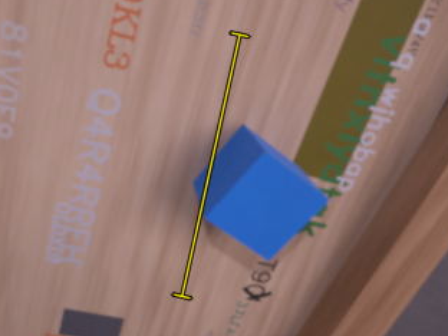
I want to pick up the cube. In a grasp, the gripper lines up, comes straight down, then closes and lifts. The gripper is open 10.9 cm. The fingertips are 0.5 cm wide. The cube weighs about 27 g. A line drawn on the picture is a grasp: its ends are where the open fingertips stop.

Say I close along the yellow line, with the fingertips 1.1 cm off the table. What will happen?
It slips out as the fingers close.
